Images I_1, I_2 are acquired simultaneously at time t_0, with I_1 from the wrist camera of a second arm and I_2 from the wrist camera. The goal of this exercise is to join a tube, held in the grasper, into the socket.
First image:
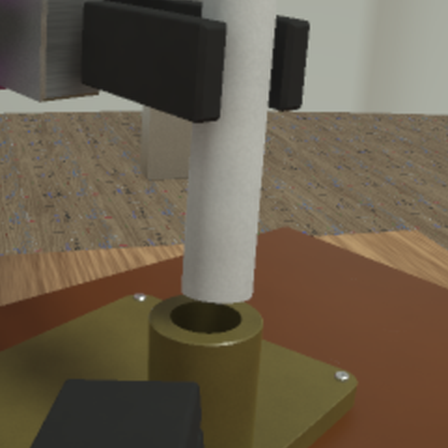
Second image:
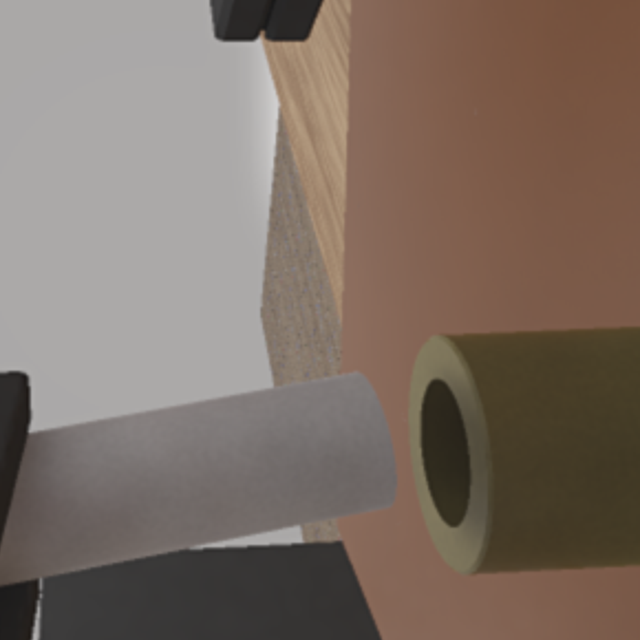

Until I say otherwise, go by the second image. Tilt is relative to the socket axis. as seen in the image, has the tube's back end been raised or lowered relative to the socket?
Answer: it's been lowered.
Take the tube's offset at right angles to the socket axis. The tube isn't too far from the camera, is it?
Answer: Yes, it is.
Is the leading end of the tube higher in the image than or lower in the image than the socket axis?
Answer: Higher
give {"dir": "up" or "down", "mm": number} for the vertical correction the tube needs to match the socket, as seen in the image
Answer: {"dir": "down", "mm": 2}
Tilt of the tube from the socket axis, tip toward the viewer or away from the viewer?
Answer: Away
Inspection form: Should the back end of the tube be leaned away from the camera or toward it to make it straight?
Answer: The back end should be leaned 2° away from the camera.
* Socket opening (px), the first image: (205, 316)
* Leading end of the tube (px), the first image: (217, 292)
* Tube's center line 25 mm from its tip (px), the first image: (224, 184)
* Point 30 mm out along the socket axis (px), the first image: (212, 195)
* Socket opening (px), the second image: (443, 451)
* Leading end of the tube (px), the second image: (370, 439)
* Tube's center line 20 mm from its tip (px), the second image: (208, 470)
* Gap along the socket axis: 8 mm
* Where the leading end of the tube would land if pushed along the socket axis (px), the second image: (433, 436)
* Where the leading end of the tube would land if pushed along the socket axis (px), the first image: (215, 322)
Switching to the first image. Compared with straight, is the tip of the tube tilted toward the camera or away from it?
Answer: The tip is tilted 8° toward the camera.
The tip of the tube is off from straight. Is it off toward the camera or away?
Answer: toward
